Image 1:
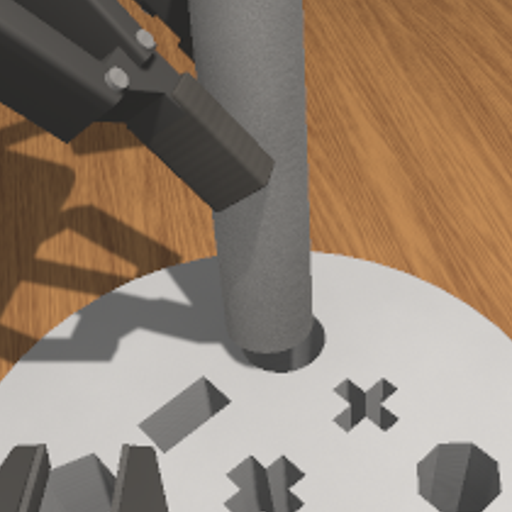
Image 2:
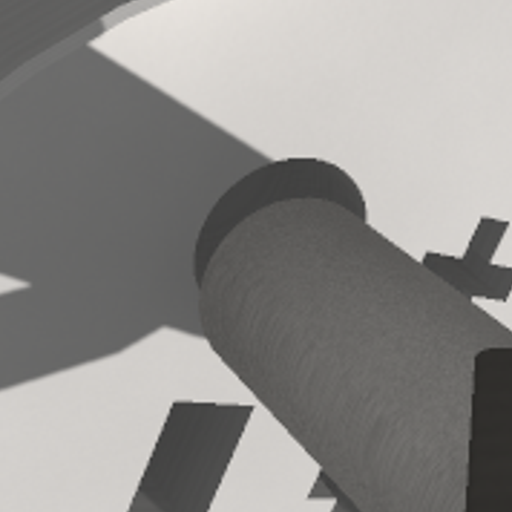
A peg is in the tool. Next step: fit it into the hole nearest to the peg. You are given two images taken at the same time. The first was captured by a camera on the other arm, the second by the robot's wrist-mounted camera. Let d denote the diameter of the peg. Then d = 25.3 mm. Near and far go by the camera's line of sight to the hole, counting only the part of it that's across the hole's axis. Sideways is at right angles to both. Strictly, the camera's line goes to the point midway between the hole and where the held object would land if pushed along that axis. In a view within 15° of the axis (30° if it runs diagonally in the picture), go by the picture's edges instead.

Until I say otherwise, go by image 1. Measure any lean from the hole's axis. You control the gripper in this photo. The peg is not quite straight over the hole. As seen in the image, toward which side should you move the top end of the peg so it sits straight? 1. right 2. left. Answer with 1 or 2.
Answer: 2
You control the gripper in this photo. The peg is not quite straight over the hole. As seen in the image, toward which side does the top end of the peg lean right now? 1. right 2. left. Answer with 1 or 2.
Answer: 1
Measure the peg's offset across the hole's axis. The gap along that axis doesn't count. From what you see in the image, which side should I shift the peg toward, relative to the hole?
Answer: The right
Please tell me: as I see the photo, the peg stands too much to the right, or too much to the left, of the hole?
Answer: Too much to the left
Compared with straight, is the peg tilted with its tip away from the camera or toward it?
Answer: It's tilted with its tip toward the camera.
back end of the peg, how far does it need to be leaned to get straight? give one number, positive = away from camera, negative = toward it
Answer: -7°
